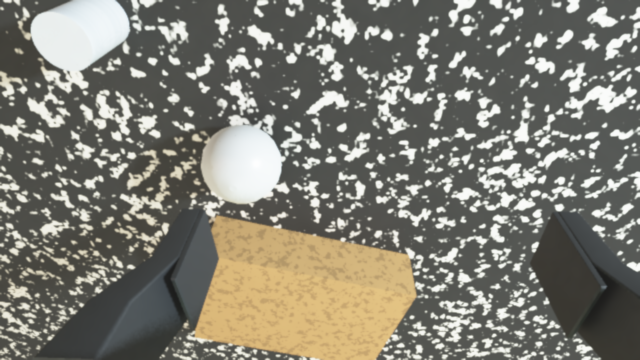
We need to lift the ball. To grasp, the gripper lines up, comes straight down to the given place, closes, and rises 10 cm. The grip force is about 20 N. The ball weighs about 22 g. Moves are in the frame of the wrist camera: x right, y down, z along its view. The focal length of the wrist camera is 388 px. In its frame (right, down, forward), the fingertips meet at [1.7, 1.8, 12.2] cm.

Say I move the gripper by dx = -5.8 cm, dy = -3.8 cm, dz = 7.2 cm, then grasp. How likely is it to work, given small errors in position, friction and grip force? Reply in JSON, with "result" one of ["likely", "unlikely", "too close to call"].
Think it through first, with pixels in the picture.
Open fingertips: [137, 139] and [339, 139]
Their height above the table: 2.4 cm
Way in: clear.
The fingers overlap it by 1.7 cm from their tips.
Width at the pads: 3.7 cm
Once gripped, the pads press on it about 20° from head-on.
Weight: about 22 g
Center of mass: [242, 164], 1.3 cm horizontally from the middle of where it's gripped
The pads can hold that.
Answer: {"result": "likely"}

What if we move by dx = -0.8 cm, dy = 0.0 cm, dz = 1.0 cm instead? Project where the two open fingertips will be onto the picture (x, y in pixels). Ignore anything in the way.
[196, 230] and [498, 234]

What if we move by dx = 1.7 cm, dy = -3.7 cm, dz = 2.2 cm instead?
[274, 127] and [553, 126]

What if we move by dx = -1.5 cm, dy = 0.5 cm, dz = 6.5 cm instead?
[218, 225] and [429, 227]

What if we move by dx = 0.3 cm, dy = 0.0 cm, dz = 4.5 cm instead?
[248, 220] and [487, 222]

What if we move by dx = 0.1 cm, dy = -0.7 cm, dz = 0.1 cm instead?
[218, 213] and [542, 216]

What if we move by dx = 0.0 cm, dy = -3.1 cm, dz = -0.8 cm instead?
[205, 134] and [555, 133]

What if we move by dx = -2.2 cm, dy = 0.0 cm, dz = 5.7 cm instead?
[200, 217] and [421, 219]

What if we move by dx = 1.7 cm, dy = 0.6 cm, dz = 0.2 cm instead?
[265, 251] and [589, 255]
